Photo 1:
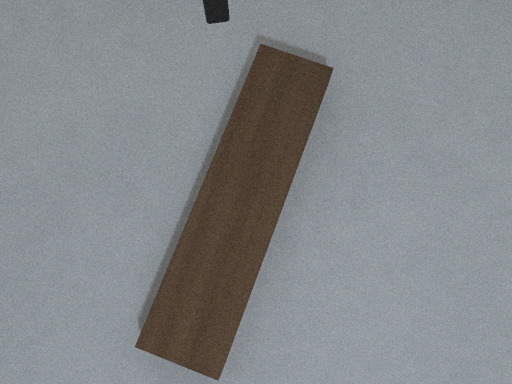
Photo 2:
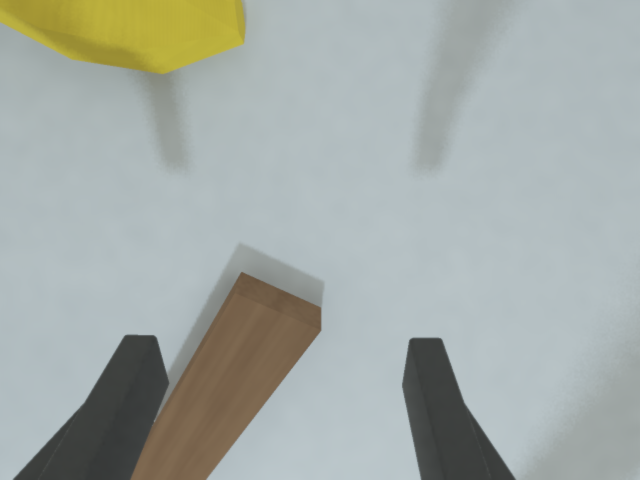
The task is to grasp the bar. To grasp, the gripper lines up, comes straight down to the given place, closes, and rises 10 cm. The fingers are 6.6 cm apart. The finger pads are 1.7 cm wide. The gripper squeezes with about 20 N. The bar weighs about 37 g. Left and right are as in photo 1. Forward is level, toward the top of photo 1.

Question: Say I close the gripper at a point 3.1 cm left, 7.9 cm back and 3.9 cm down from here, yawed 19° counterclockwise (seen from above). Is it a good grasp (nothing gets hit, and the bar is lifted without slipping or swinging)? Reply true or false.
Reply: false
